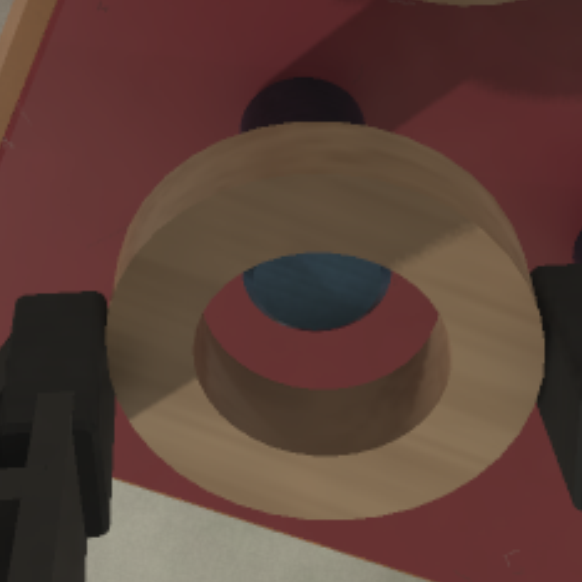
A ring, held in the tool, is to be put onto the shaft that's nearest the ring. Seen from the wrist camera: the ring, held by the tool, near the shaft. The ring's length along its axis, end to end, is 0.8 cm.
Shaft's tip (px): (317, 279)
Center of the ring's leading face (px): (319, 295)
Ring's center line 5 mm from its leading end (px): (320, 335)
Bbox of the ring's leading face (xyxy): [117, 119, 527, 450]
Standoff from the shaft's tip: 0.9 mm
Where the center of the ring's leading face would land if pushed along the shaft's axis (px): (318, 288)
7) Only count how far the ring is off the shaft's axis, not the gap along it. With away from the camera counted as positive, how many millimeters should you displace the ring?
-1.0 mm
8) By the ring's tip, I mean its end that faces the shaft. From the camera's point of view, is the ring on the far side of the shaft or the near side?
The far side
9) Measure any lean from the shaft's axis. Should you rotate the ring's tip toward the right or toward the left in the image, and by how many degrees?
Toward the left, 3°
